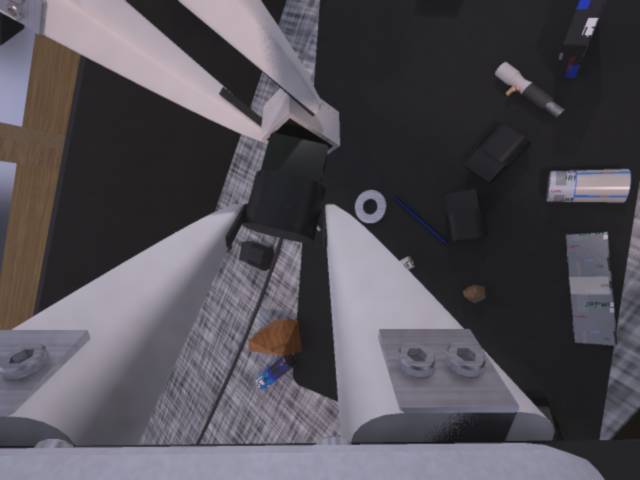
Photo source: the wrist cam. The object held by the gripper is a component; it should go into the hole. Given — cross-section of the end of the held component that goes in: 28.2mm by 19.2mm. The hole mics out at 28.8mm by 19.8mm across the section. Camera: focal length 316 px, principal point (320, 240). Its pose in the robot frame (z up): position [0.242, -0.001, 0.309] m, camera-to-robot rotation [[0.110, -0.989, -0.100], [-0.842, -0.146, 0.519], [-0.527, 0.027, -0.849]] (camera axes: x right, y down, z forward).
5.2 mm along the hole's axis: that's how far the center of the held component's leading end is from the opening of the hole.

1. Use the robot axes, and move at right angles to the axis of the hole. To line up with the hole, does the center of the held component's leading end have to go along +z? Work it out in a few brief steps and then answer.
Move right ≈ 0.0 mm, along [0.07, -0.81, -0.59]
Move to the far side ≈ 2.8 mm, along [-0.50, 0.48, -0.72]
z: 0.0 × -0.59 + 2.8 × -0.72 = -2.0 mm
Answer: No
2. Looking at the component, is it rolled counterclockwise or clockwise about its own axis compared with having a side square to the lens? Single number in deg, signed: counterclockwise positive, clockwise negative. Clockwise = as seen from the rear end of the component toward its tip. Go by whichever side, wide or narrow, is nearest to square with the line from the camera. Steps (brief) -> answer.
Across its tip, its midline runs from (274, 141) to (326, 153)
Square to the camera, that would run from (274, 139) to (325, 154)
So it's rolled about 7° counterclockwise
Answer: +7
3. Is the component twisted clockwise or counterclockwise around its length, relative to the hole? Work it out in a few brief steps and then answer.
Across its tip, its midline runs from (274, 141) to (326, 153)
Matched to the hole, that would run from (278, 134) to (320, 158)
So it's rolled about 38° counterclockwise
Answer: Counterclockwise
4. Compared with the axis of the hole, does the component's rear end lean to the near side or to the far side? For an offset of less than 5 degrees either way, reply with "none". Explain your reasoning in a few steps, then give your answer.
If it were straight, the component would be seen about 49° from end-on
It's seen about 65° from end-on
Its rear end leans 65 - 49 = 16° to the far side, so its tip points to the near side
Answer: Far side
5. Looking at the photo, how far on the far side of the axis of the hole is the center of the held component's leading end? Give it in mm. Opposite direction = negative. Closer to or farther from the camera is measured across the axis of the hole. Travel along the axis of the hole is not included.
-2.8
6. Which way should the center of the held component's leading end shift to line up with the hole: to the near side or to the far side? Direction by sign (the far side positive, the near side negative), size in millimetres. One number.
+2.8
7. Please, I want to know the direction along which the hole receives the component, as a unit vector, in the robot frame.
[0.86, 0.34, -0.37]
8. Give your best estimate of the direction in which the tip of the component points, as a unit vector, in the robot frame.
[0.96, 0.04, -0.29]
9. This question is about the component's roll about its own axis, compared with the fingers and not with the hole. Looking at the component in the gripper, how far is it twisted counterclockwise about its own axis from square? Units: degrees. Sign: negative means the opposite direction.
-1
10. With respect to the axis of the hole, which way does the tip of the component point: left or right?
Right
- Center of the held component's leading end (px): (300, 147)
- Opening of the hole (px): (300, 142)
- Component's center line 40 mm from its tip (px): (281, 222)
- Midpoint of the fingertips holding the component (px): (284, 208)
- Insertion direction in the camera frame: [0.00, -0.91, 0.41]
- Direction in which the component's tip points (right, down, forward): [0.22, -0.96, 0.17]
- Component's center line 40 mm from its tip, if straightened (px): (298, 216)
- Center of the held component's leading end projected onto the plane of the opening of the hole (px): (300, 139)
